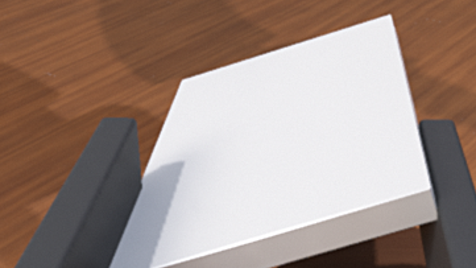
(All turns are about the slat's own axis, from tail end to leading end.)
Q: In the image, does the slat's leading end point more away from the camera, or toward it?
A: Away
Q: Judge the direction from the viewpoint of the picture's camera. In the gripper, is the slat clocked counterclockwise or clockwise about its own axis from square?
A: Counterclockwise
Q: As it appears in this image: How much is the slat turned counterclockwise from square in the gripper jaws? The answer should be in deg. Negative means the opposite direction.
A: 18.6
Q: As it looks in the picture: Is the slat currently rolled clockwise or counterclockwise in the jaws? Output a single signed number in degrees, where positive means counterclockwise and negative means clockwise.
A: 18.6
